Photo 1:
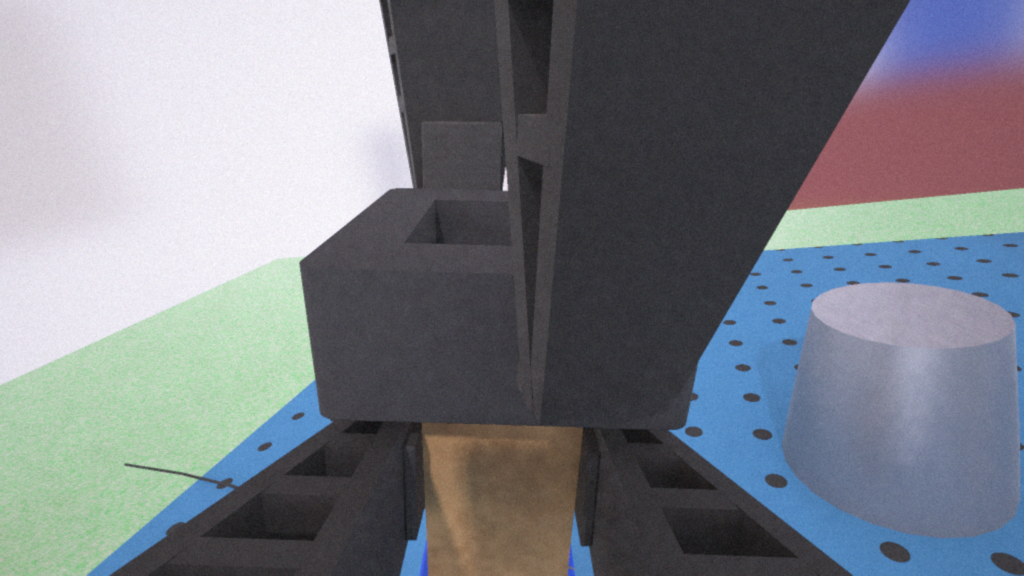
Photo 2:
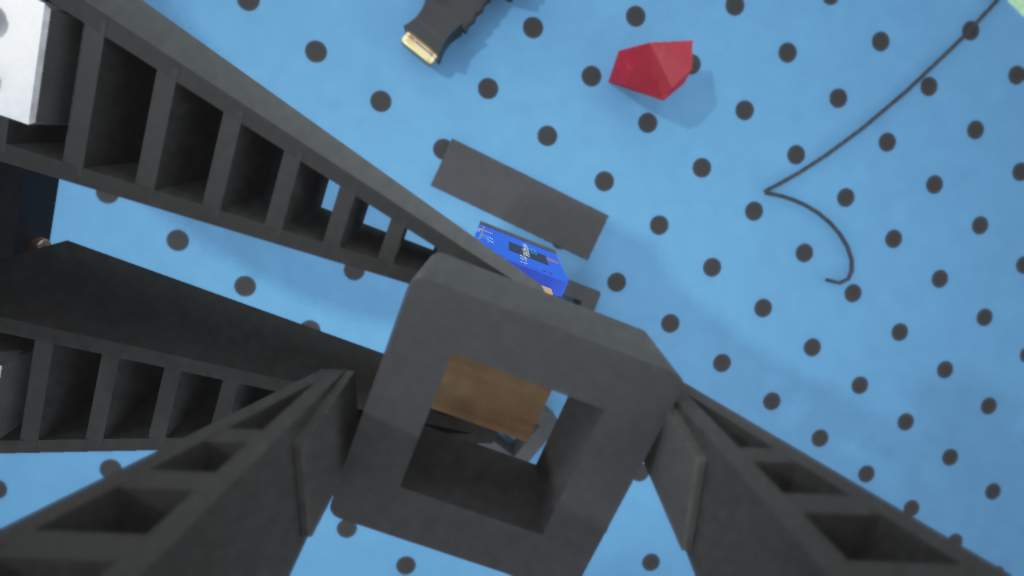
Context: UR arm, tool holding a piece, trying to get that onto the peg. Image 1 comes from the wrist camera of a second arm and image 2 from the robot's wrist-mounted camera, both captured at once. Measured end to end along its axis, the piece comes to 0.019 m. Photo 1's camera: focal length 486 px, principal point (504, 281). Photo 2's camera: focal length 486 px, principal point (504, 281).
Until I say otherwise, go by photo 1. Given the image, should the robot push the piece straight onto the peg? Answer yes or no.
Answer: No. Shift the piece 1 mm nearer to the camera. Then push it straight on.
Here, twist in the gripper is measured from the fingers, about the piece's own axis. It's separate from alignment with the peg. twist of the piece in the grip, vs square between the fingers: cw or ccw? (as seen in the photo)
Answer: cw
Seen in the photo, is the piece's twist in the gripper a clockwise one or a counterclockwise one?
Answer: It's a clockwise twist.
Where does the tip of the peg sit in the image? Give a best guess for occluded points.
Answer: (504, 367)
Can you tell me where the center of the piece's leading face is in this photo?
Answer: (505, 337)
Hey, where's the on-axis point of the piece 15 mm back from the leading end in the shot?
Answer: (507, 245)
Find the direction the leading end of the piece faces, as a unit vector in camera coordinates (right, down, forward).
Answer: [-0.02, 0.93, 0.37]
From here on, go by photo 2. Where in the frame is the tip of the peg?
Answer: (497, 379)
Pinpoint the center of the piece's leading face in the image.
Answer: (501, 392)
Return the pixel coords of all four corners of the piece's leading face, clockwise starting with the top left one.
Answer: (432, 248), (652, 333), (560, 516), (360, 447)
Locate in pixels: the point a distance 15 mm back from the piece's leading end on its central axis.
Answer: (499, 435)
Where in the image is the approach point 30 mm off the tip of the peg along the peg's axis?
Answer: (492, 472)
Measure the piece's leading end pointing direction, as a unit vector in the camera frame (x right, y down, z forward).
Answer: [0.01, -0.25, 0.97]
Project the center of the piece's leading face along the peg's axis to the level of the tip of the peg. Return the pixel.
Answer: (501, 380)
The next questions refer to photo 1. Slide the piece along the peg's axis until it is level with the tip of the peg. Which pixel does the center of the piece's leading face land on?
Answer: (504, 364)
